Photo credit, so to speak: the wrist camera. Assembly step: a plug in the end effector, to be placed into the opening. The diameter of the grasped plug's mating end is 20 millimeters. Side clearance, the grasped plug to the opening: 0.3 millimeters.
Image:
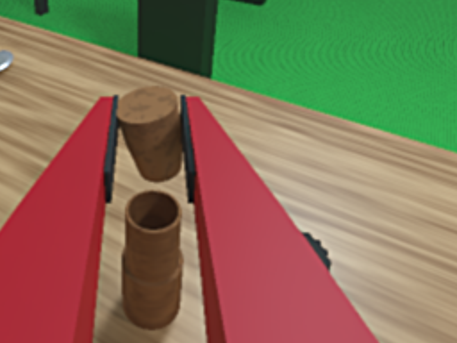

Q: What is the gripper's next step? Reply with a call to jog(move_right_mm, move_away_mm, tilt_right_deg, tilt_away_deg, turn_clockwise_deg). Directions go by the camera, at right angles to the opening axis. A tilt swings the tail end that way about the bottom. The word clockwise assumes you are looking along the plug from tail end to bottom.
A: jog(-2.3, 7.5, 11, 1, 0)
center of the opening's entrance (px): (153, 209)
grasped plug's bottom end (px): (160, 166)
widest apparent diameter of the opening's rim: 51 px
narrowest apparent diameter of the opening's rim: 39 px
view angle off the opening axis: 44°
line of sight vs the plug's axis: 49°
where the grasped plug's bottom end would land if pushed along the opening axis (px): (158, 224)
